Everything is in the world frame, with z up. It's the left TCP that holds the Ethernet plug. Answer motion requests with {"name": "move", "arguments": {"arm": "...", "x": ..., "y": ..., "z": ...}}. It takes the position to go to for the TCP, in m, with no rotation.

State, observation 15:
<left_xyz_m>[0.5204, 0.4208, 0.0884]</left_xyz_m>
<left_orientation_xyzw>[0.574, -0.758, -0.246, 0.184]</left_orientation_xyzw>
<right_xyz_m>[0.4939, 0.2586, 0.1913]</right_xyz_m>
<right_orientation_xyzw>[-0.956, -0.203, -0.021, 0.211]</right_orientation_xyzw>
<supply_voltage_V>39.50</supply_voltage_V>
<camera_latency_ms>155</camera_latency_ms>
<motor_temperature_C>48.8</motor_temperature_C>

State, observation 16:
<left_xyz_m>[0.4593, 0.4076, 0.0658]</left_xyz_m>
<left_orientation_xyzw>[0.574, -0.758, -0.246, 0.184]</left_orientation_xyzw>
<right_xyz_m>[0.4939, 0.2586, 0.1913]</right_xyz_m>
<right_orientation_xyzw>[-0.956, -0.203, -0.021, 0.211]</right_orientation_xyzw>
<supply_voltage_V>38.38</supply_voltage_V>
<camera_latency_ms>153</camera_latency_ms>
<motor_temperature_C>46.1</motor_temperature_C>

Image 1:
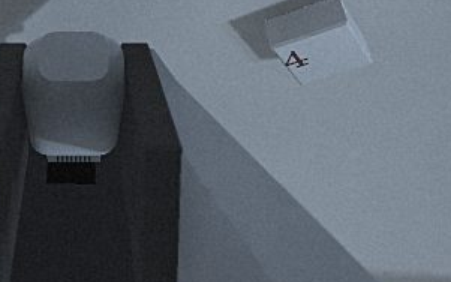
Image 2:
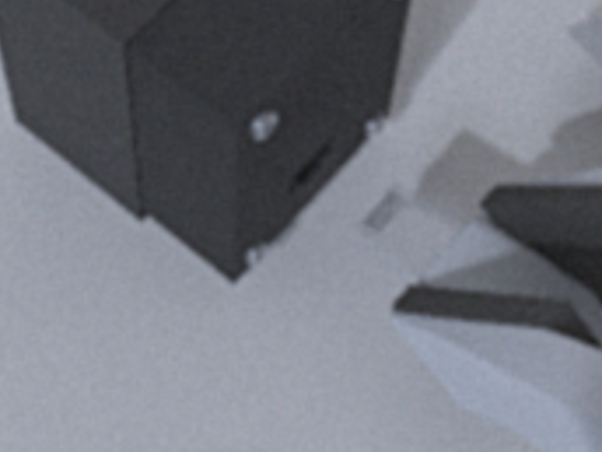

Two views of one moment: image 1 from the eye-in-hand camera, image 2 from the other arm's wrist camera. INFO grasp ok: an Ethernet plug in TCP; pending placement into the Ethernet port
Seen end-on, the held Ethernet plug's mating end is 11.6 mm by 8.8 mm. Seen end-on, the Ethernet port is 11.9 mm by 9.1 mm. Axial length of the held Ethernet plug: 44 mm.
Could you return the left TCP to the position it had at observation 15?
{"name": "move", "arguments": {"arm": "left", "x": 0.5204, "y": 0.4208, "z": 0.0884}}
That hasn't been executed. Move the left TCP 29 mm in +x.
{"name": "move", "arguments": {"arm": "left", "x": 0.4883, "y": 0.4076, "z": 0.0658}}
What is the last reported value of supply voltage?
38.38 V
